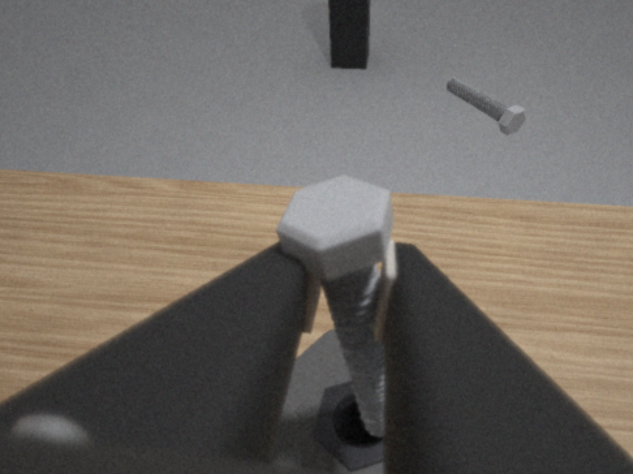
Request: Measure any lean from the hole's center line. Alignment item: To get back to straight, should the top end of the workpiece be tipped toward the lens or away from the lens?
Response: The top end should be tipped 3.1° toward the lens.

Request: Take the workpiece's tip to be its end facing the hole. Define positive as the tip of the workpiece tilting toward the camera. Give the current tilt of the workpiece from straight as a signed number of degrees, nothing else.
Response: 3.1

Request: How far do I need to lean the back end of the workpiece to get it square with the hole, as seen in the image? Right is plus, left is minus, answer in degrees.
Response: 9.3°

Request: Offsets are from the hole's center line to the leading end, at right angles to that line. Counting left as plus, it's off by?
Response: -6.1 mm

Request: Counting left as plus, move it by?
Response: 6.1 mm

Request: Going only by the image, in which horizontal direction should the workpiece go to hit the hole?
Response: Leftward
